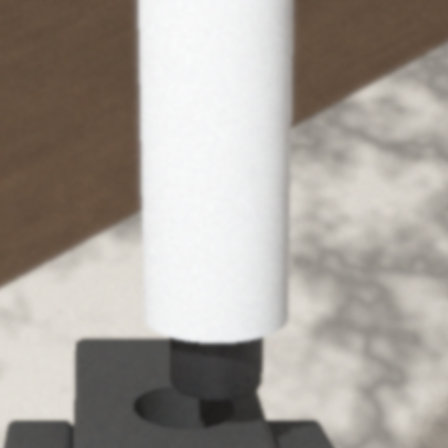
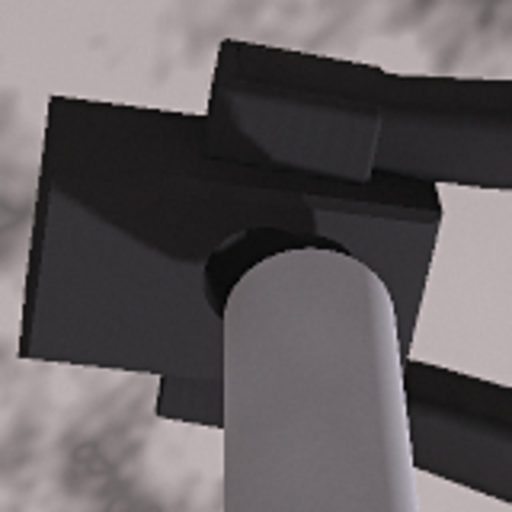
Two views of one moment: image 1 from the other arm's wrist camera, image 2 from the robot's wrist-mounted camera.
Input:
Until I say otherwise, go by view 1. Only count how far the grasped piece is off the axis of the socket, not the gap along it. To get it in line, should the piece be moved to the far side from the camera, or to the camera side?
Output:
To the far side from the camera, 3.1 mm.
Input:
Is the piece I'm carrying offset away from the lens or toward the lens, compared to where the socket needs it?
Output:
It's offset toward the lens.
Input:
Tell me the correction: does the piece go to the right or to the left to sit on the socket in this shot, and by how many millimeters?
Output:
To the left, 3.6 millimeters
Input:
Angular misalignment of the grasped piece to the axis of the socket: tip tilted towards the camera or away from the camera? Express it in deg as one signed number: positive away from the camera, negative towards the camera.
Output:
-1
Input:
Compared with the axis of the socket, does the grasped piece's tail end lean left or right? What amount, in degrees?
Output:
Left, 2°
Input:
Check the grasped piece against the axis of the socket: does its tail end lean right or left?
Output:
Left
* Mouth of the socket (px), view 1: (184, 407)
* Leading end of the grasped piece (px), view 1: (216, 383)
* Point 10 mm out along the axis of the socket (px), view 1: (186, 327)
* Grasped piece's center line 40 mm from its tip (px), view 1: (215, 28)
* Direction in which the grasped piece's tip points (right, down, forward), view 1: [0.02, 0.97, 0.26]
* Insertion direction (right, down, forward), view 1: [-0.01, 0.96, 0.28]
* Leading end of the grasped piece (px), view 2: (306, 279)
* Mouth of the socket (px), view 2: (262, 280)
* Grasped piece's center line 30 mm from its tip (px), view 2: (317, 460)
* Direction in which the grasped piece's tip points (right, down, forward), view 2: [0.00, -0.54, 0.84]
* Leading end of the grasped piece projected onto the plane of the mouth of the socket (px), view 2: (303, 256)
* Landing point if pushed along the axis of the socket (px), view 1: (214, 419)
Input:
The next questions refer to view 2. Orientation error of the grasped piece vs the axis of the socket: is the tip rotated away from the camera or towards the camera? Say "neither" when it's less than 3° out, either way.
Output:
neither
